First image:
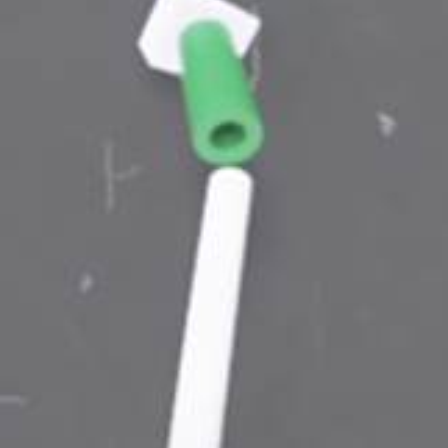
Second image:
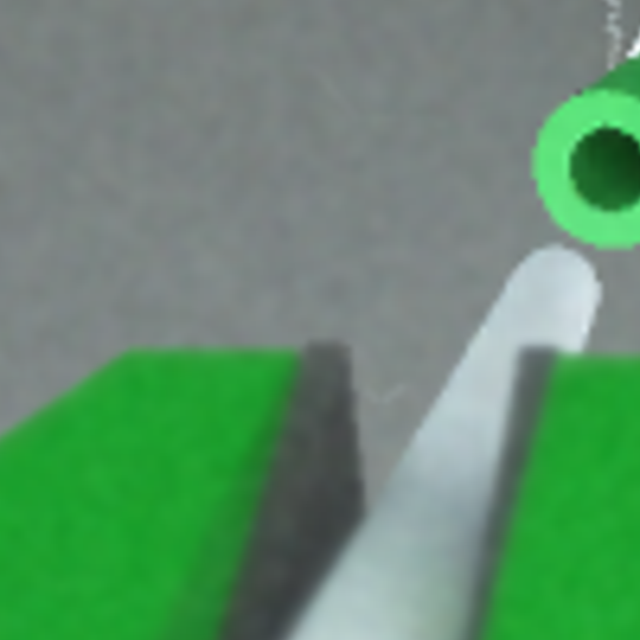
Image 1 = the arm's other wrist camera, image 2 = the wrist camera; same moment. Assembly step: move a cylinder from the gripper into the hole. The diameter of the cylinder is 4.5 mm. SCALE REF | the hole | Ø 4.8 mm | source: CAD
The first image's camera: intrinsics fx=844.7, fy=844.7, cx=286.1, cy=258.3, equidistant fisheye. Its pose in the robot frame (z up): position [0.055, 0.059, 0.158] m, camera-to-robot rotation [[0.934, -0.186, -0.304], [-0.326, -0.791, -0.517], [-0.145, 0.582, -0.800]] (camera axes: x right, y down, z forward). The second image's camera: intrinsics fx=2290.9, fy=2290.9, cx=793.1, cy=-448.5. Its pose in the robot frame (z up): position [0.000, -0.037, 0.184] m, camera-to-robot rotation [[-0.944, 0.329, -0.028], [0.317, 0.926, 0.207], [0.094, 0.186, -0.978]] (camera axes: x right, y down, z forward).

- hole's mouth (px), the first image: (228, 137)
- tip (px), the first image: (231, 180)
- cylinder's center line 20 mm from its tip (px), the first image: (209, 333)
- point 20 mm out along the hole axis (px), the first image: (255, 246)
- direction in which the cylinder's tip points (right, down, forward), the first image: [0.07, -0.83, 0.56]
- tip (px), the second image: (554, 291)
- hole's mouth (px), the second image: (608, 169)
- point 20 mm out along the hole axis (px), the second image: (471, 281)
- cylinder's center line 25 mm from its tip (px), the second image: (509, 389)
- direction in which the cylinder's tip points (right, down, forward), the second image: [-0.03, 0.16, 0.99]
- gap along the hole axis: 11.9 mm
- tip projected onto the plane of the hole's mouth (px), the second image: (628, 223)
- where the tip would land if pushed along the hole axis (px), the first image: (217, 120)
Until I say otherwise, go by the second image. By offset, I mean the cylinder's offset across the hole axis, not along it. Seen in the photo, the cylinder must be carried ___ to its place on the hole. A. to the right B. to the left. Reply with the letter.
B
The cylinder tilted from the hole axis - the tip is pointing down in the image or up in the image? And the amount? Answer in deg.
10 deg down
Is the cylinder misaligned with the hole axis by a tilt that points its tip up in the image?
no
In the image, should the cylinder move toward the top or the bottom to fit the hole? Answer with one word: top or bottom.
top
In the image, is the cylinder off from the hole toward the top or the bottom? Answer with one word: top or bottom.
bottom
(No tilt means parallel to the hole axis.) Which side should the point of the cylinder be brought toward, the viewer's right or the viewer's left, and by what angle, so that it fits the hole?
The viewer's right, 16°
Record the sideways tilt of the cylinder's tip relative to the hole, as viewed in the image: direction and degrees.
Left, 16°
